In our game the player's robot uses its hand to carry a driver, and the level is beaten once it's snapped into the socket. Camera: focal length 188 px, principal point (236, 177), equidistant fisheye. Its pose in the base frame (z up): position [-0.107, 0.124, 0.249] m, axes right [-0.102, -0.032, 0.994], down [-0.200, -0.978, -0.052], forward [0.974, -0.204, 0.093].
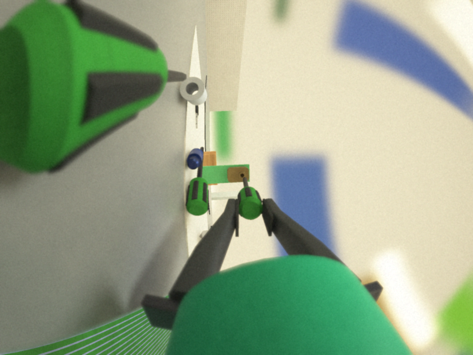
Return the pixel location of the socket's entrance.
(242, 175)
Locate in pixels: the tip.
(244, 178)
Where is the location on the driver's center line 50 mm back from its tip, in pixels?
(246, 187)
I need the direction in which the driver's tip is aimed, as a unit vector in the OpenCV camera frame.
[0.00, -0.20, 0.98]
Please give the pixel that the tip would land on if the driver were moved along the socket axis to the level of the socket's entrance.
(242, 175)
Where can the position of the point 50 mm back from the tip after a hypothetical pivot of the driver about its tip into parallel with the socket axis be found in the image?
(250, 187)
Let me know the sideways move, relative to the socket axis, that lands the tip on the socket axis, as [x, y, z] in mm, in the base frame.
[0.0, 0.0, 0.0]
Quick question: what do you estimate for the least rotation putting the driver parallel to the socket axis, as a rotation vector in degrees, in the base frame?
[0, 6, 0]
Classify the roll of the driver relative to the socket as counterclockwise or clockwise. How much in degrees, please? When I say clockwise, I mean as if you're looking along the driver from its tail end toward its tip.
Unclear from this view: probably between 34° clockwise and 28° counterclockwise. I'd look again from closer, or from another side.
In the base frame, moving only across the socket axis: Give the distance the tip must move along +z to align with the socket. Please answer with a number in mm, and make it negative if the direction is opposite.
0
